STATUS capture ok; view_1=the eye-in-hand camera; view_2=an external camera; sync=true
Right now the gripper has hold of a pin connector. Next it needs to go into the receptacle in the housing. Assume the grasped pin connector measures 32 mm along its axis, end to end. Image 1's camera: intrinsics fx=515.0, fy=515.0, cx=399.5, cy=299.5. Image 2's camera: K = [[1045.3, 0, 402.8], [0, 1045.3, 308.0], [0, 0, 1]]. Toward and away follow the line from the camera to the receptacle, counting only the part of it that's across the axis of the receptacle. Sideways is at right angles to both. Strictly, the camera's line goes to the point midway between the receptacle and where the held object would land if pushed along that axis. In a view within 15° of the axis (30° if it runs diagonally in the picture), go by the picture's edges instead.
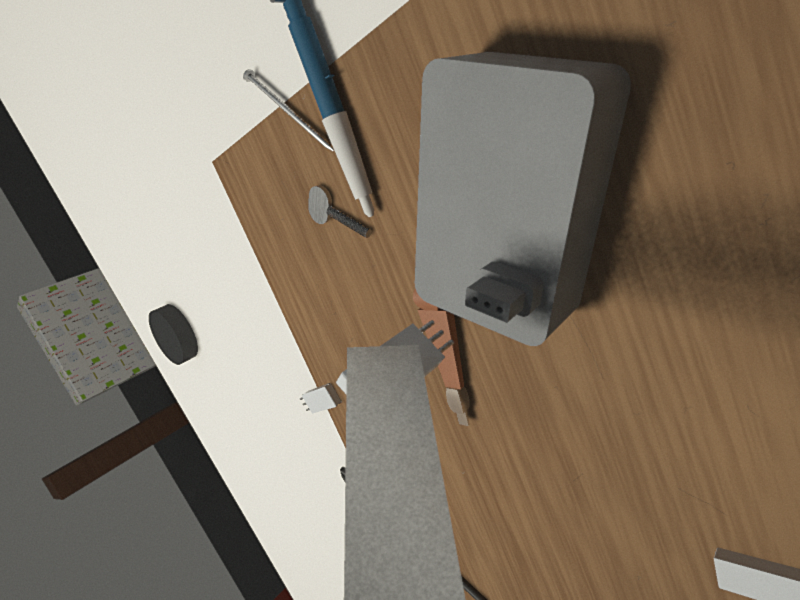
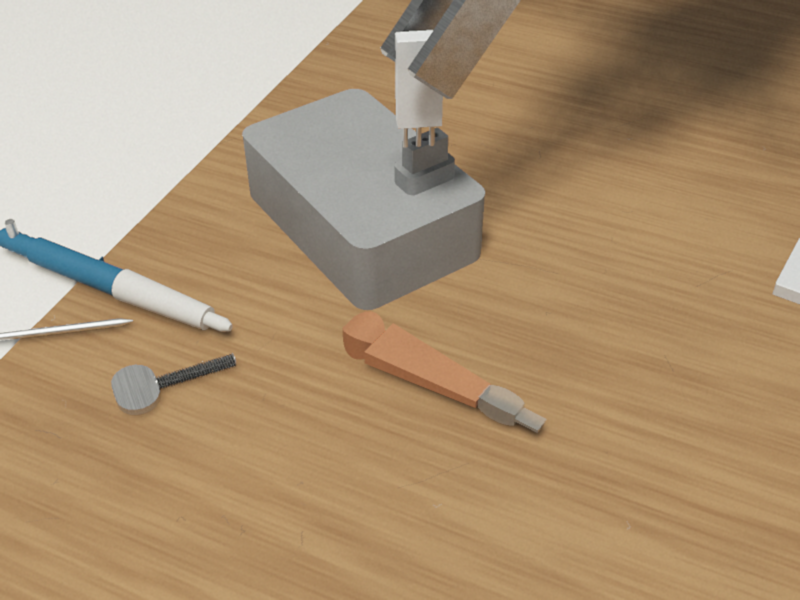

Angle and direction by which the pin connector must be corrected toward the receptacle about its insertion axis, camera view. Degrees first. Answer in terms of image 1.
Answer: 28° counterclockwise
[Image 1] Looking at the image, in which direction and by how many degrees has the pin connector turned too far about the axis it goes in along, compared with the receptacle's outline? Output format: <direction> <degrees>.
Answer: clockwise 28
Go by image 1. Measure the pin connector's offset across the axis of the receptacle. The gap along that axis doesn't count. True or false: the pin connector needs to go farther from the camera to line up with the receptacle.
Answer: False
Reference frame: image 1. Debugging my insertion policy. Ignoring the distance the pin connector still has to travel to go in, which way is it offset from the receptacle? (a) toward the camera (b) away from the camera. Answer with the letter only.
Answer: b
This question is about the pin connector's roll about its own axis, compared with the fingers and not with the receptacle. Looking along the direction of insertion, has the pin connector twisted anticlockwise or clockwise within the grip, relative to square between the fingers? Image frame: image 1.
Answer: clockwise
